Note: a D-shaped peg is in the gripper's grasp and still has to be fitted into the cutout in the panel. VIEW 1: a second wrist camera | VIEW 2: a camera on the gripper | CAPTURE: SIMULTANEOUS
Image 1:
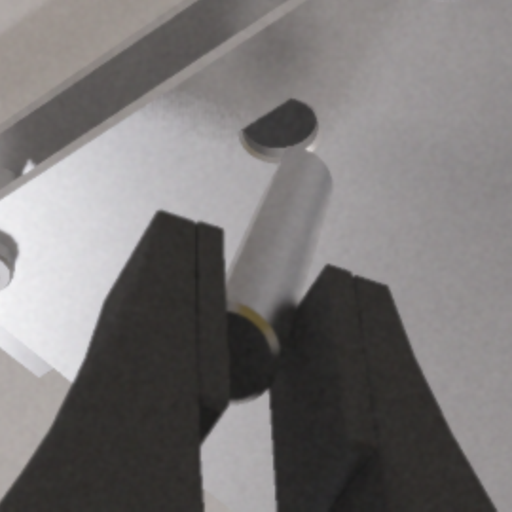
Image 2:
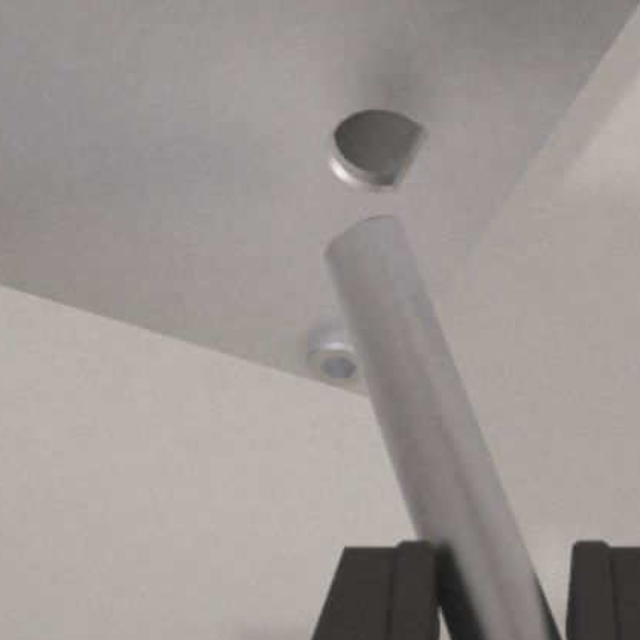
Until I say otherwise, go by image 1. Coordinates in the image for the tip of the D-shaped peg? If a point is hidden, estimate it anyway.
(294, 183)

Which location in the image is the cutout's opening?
(280, 131)

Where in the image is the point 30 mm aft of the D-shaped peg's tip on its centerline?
(240, 319)

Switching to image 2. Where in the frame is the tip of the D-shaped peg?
(370, 242)

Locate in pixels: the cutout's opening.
(380, 152)

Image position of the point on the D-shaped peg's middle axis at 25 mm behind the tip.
(483, 550)

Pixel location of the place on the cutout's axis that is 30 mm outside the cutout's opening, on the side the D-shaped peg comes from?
(335, 460)

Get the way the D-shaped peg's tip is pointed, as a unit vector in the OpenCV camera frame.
[-0.36, -0.80, 0.48]

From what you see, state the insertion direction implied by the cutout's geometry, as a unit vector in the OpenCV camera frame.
[0.01, -0.69, 0.72]

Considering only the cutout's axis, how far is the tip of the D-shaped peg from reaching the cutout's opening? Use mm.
9.2 mm

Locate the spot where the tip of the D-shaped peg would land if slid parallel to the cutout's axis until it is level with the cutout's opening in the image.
(381, 165)

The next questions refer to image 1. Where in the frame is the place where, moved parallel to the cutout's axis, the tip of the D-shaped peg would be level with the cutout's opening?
(286, 121)

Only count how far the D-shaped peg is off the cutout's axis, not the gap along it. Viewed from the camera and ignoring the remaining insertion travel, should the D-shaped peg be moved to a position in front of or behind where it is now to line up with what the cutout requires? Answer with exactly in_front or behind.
behind

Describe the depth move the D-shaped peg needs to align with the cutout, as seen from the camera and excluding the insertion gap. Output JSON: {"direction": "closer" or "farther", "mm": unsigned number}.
{"direction": "farther", "mm": 1.2}

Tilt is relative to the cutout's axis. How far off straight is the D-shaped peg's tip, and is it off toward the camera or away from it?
24°, away from the camera

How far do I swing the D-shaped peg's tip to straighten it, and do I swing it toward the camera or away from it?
24°, toward the camera

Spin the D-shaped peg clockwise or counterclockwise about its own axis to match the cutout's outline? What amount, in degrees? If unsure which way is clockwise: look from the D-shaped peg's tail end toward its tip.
clockwise, 27 deg

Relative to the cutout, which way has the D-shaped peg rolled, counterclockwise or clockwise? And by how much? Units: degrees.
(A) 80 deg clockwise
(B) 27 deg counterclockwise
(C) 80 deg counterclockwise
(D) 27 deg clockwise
B

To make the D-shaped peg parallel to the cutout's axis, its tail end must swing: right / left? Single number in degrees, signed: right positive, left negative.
10
